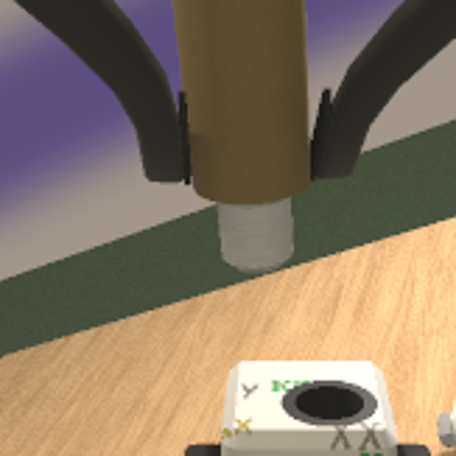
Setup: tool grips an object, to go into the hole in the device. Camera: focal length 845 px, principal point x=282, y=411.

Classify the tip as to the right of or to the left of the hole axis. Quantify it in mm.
Left, 13.0 mm
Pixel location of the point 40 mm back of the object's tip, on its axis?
x=239, y=8
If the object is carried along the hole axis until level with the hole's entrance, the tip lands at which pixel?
x=260, y=401
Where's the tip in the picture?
x=258, y=262
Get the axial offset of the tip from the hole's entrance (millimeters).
27.3 mm
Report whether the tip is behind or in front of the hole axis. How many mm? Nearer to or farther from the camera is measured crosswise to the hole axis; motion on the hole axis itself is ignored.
Behind, 0.3 mm
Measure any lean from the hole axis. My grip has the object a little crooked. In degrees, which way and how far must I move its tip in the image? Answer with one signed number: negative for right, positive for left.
3°
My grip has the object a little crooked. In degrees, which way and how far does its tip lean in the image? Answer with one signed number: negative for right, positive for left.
-3°
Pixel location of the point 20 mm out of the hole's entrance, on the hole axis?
x=332, y=303
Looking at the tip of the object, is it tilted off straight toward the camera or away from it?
Away
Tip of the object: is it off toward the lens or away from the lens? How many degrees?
Away from the lens, 5°
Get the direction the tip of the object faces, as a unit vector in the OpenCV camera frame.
[0.05, 0.82, 0.57]
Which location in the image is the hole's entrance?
x=329, y=402
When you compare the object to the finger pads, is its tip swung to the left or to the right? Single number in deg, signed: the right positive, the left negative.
3
